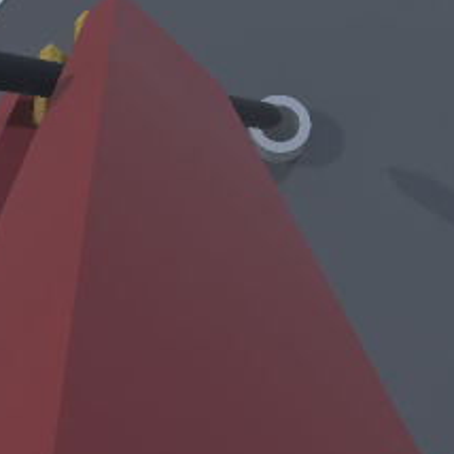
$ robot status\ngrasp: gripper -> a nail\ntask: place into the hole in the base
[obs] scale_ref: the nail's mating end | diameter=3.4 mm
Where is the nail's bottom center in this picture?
x=281, y=118
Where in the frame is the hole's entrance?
x=279, y=123
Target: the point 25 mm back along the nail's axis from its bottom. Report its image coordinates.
x=200, y=105
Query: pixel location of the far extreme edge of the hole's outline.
x=283, y=105
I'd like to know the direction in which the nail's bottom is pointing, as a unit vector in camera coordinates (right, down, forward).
[0.47, 0.11, 0.88]
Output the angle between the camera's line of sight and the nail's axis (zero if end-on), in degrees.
22
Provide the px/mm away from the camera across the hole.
6.9
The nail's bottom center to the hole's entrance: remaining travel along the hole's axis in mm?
8 mm
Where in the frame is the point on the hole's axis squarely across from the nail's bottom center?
x=284, y=100
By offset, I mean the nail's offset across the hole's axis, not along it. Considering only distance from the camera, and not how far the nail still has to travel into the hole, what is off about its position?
It is too close to the camera
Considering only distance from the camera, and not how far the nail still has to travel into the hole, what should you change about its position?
Move it farther from the camera
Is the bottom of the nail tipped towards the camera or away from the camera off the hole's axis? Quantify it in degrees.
23° away
